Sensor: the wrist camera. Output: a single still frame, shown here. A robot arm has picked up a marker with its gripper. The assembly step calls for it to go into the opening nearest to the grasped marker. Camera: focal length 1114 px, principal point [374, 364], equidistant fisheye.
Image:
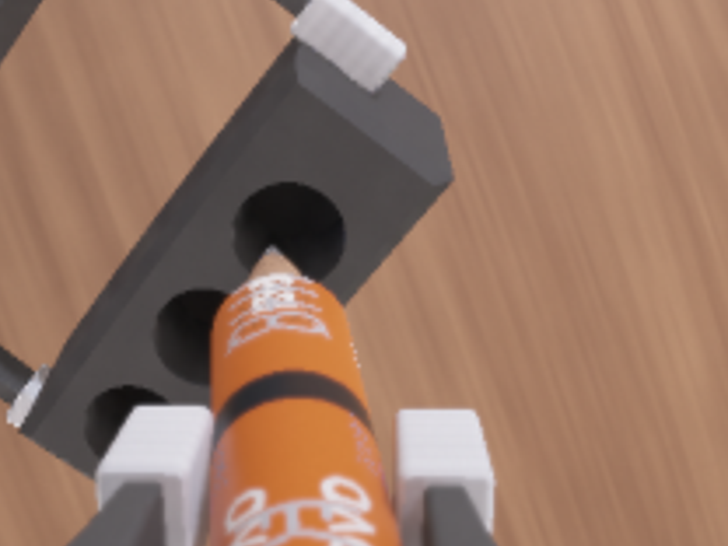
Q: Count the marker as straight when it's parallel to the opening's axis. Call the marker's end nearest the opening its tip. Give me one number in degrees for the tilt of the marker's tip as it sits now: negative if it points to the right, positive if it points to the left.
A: +6.8°
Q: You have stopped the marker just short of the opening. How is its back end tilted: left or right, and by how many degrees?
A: Right, 6.8°
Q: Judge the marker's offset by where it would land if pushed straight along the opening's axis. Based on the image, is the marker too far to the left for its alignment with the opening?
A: Yes
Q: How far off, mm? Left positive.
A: 2.0 mm
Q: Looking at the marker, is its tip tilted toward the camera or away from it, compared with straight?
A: away
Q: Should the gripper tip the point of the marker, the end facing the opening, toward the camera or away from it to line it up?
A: Toward the camera
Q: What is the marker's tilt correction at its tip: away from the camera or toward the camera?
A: The tip needs 1.7° toward the camera.
